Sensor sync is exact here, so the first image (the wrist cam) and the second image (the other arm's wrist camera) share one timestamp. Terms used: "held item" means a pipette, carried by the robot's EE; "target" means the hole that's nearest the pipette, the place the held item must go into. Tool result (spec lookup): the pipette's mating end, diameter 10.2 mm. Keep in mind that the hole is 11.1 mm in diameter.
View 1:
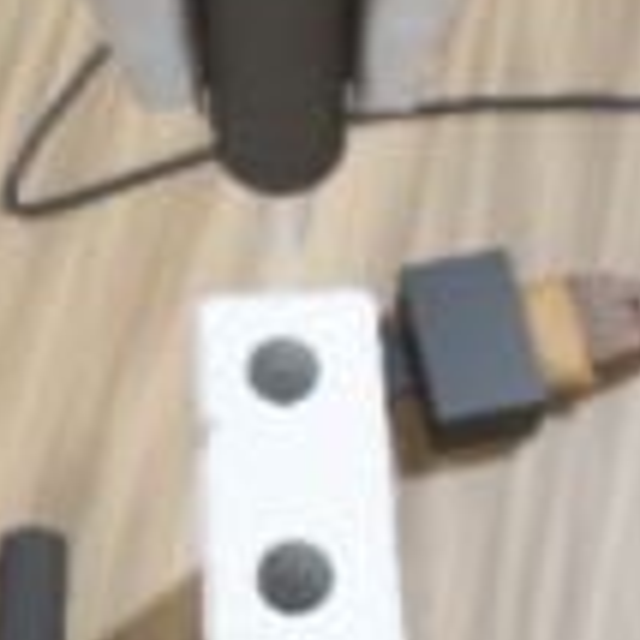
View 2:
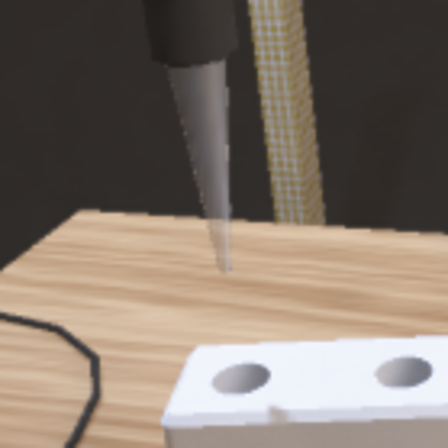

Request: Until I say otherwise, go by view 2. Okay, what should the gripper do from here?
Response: It's lined up and straight, so guide it straight in.
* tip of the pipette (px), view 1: (281, 301)
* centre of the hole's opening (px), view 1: (282, 370)
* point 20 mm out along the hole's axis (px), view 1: (282, 310)
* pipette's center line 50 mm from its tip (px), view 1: (279, 98)
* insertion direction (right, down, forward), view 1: [-0.03, 0.40, 0.91]
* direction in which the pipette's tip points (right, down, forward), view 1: [-0.03, 0.40, 0.91]
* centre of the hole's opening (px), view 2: (241, 378)
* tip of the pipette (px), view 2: (225, 270)
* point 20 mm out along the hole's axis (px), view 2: (227, 283)
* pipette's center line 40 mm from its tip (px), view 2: (195, 61)
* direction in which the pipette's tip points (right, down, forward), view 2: [0.07, 0.94, 0.33]
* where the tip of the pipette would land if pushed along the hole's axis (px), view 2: (241, 378)
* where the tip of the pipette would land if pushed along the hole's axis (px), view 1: (282, 370)
